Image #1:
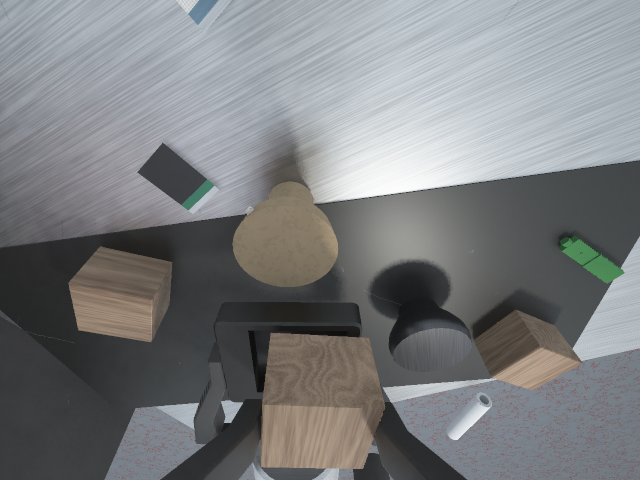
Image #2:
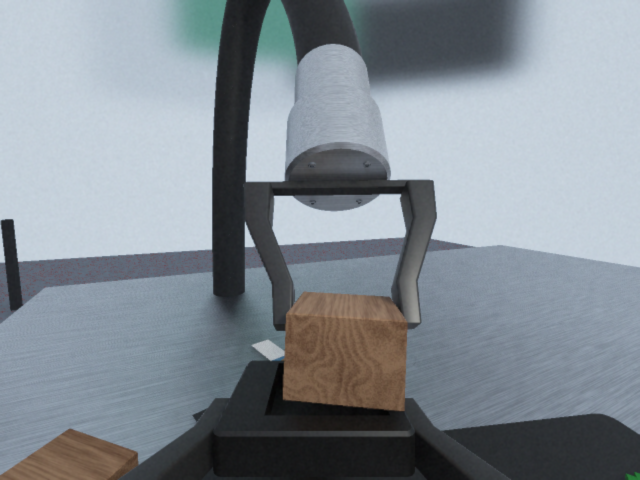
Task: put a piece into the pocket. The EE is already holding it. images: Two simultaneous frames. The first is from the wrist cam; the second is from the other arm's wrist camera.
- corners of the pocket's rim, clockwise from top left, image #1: (248, 330), (347, 331), (343, 393), (256, 392)
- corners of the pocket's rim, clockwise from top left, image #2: (278, 362), (368, 362), (390, 415), (264, 415)
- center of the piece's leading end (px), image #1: (315, 367)
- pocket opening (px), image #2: (325, 384)
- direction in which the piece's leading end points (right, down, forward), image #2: [-0.04, 1.00, -0.01]
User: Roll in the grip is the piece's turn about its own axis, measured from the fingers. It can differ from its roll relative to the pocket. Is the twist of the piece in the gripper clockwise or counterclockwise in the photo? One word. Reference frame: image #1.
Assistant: clockwise
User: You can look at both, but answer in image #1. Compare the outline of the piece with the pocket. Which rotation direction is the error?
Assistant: Clockwise
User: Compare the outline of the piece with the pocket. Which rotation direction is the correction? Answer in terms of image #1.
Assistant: Counterclockwise
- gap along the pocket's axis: 2.7 mm
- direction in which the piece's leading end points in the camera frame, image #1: [-0.03, -0.48, 0.88]
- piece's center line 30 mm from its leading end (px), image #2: (345, 321)
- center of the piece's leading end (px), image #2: (343, 378)
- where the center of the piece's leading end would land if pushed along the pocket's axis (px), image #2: (343, 383)
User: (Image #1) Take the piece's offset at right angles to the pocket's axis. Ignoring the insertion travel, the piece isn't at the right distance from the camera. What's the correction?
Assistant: Move it farther from the camera.
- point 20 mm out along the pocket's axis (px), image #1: (297, 396)
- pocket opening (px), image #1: (299, 364)
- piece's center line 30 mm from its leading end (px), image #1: (317, 419)
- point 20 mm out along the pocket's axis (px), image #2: (324, 346)
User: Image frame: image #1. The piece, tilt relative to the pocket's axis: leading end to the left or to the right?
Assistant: left
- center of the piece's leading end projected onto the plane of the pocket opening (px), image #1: (315, 363)
